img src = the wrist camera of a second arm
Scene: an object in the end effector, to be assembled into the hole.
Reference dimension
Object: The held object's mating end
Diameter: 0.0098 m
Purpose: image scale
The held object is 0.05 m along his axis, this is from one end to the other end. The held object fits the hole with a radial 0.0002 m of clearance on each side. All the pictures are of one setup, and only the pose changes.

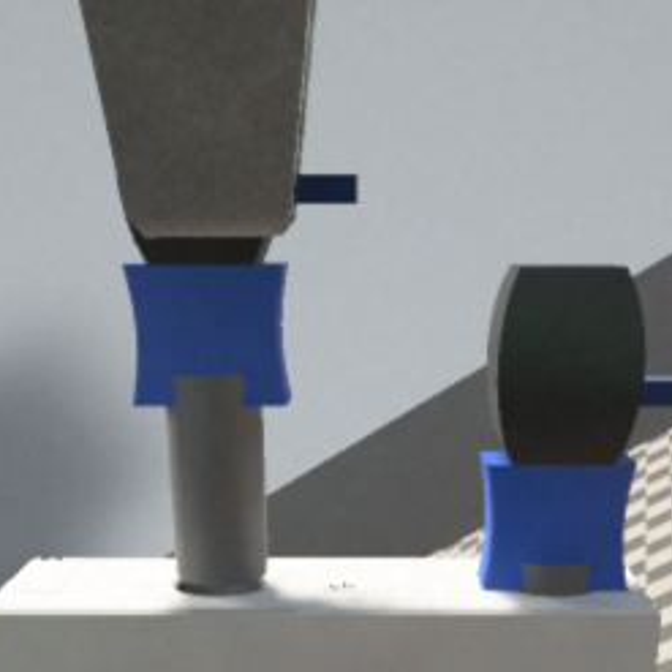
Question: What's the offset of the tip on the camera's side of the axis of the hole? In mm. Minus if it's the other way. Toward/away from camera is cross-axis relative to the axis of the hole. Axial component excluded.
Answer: -0.1
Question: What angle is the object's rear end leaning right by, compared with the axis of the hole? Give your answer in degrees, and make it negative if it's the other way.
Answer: 0
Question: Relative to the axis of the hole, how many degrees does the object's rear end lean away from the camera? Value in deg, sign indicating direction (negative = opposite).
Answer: 0

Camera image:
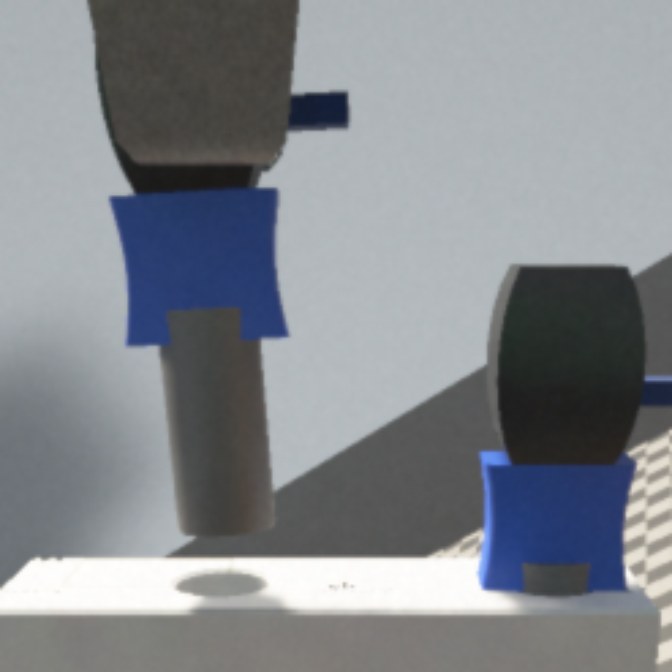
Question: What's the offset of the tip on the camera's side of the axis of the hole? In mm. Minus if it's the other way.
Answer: 5.1
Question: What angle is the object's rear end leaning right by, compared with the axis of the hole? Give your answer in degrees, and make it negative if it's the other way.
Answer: -3
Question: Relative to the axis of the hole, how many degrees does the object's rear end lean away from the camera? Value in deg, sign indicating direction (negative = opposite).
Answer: 5

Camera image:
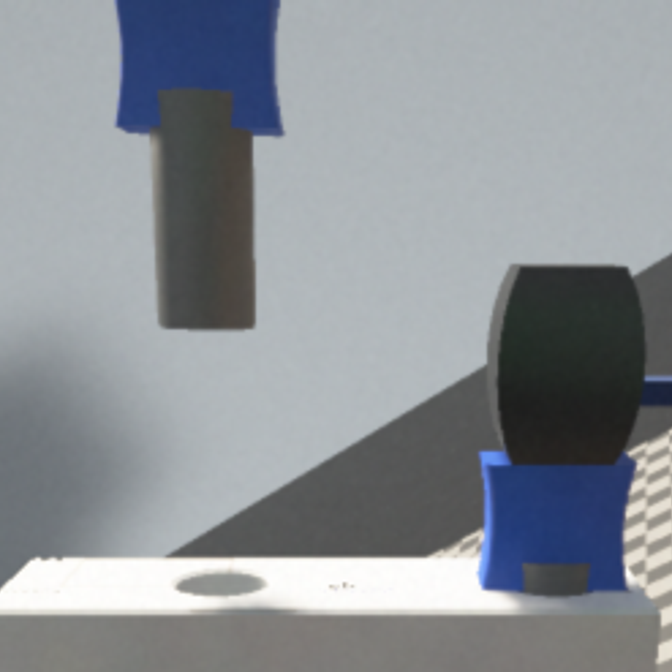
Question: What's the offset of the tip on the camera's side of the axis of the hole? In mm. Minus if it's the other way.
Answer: -2.1
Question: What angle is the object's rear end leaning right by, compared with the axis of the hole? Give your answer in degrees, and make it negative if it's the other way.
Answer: 1
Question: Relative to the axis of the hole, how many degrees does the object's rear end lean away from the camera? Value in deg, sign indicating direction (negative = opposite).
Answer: 2

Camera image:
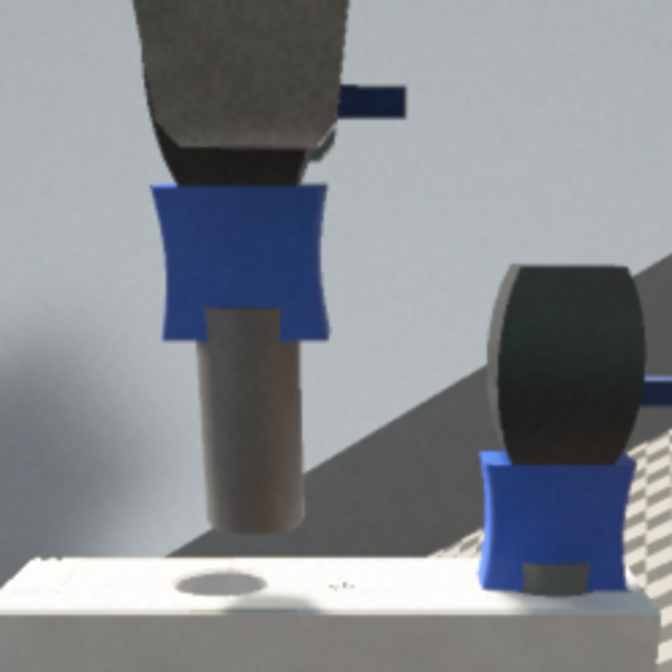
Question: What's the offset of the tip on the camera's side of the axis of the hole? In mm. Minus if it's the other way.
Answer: 5.2
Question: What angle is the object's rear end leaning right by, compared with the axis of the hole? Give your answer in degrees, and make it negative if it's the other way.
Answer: 0
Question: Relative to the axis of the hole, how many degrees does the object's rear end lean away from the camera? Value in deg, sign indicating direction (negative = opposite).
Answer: -4

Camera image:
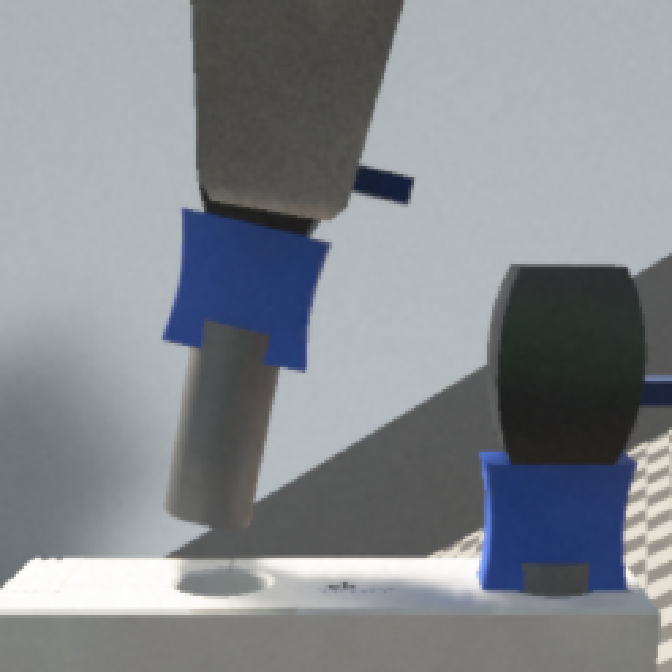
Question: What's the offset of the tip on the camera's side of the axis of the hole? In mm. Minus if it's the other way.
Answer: -8.9
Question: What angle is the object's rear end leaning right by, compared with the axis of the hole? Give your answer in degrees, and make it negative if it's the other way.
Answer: 13
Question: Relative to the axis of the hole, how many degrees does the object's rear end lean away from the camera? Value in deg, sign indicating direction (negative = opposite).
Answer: 0

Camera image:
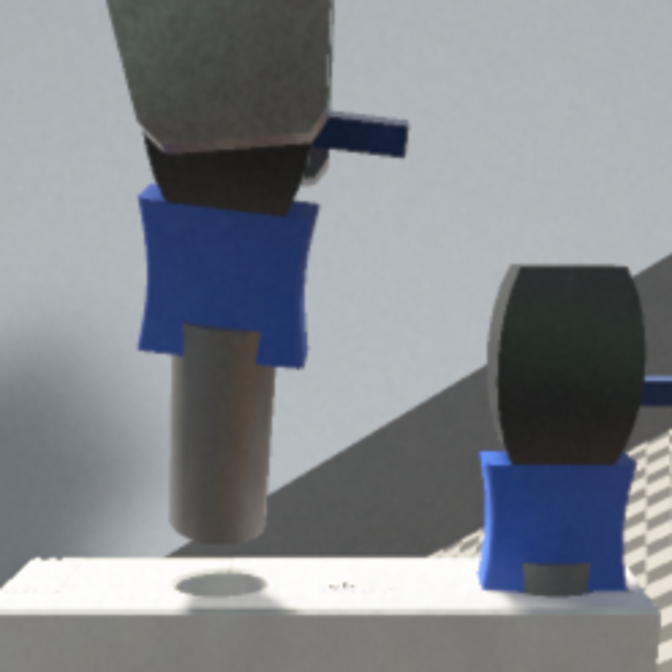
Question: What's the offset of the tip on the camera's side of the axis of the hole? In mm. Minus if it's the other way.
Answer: 3.4
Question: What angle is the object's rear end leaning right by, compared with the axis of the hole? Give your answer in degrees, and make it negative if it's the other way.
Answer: 5
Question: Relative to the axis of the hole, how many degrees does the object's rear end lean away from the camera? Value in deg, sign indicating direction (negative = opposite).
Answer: -12
